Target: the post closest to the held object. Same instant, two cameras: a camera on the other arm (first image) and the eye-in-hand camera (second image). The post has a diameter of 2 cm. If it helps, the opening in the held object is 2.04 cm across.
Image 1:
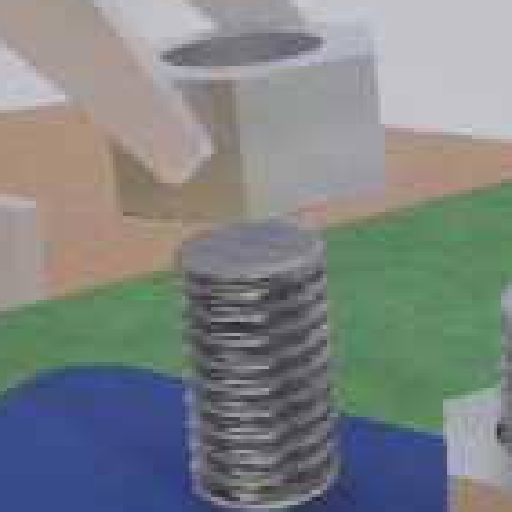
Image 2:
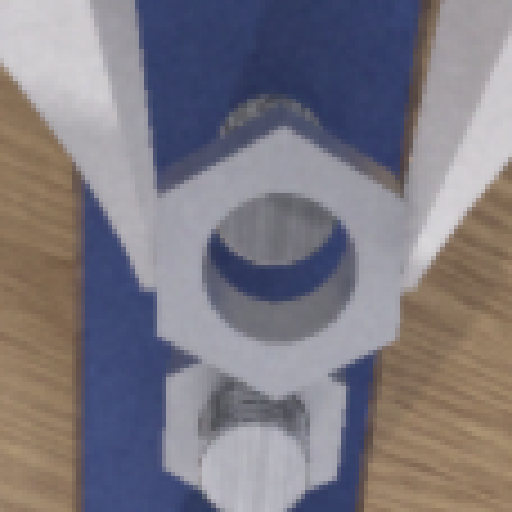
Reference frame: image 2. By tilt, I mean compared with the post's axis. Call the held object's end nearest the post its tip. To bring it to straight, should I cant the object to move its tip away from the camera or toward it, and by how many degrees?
Tip toward the camera, 2°

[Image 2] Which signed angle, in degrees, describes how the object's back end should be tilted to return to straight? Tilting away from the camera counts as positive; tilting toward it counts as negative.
+2°

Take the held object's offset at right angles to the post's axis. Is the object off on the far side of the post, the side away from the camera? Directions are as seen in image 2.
Yes

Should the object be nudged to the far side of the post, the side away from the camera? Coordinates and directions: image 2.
No

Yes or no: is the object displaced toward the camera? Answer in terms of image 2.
No
